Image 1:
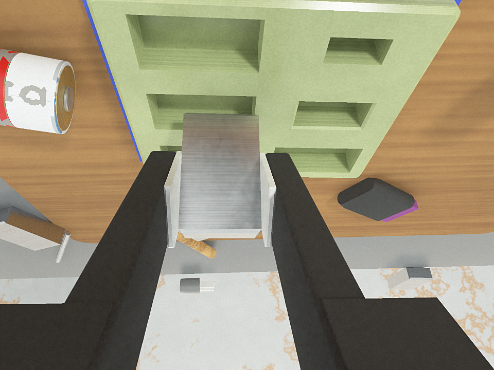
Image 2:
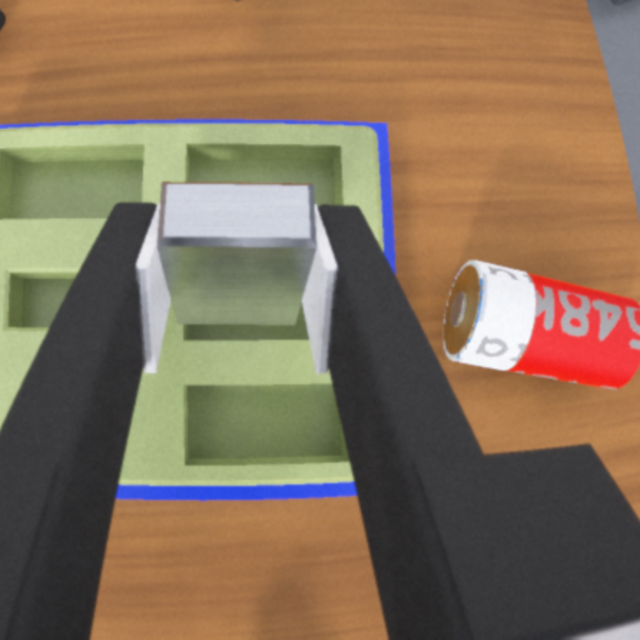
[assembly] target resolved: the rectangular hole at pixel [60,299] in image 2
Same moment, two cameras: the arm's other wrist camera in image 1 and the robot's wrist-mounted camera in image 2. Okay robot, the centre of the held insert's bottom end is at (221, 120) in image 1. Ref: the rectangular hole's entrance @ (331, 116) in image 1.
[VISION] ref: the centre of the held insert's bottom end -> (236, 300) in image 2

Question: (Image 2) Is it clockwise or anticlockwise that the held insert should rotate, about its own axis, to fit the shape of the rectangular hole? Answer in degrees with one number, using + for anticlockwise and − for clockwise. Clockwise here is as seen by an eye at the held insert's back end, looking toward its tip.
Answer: 1
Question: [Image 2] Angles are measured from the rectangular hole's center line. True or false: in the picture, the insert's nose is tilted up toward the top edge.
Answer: False
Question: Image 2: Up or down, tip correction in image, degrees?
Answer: Up 14°
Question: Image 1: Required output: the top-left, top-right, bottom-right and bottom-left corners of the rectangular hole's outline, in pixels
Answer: (299, 103), (373, 104), (361, 128), (293, 127)
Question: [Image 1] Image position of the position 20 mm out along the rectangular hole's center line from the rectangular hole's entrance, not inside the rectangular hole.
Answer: (340, 159)
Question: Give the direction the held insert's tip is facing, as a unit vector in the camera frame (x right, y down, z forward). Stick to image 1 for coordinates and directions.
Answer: [-0.01, -0.96, 0.29]
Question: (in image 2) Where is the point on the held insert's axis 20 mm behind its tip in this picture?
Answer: (236, 265)
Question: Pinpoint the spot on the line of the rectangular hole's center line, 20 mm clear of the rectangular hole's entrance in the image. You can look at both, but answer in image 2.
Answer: (35, 288)
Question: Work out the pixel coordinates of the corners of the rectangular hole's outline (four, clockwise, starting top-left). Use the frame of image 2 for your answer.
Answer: (8, 271), (117, 271), (116, 328), (6, 327)
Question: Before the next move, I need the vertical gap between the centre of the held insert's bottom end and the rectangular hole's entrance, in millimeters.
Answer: 3
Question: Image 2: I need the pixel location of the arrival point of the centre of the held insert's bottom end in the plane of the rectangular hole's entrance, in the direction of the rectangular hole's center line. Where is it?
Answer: (236, 302)
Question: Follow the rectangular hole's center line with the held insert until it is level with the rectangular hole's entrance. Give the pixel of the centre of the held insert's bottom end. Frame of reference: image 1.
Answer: (221, 113)
